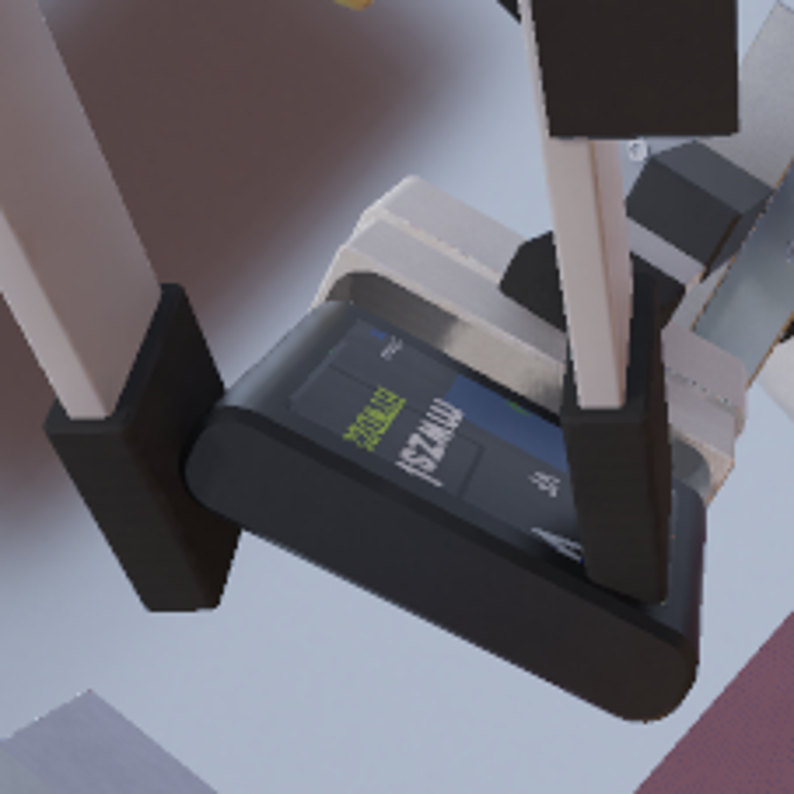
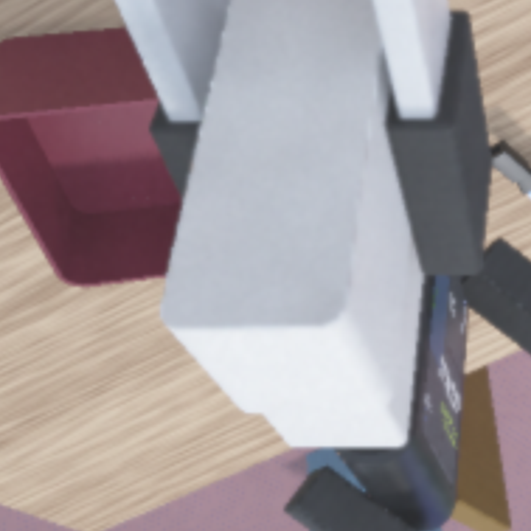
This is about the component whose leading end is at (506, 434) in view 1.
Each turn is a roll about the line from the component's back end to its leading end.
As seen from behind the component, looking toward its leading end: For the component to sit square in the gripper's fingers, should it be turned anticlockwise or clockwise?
Anticlockwise
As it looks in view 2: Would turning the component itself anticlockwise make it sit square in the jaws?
No
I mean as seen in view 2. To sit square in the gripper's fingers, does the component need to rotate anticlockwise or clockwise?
Clockwise
